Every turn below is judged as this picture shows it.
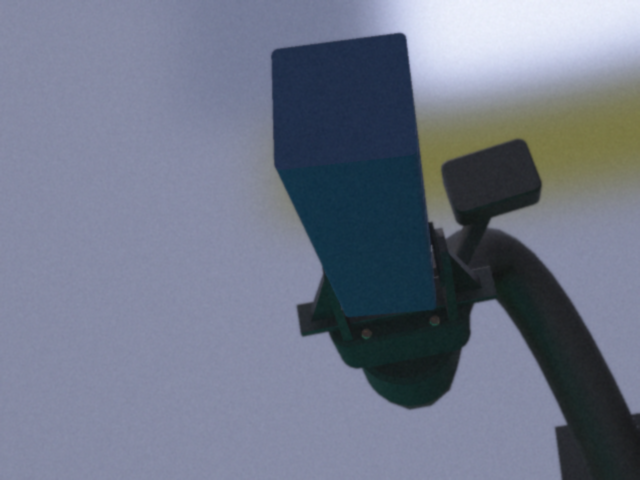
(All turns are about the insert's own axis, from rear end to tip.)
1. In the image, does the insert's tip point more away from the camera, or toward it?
Toward

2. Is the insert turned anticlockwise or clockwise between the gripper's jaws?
Clockwise
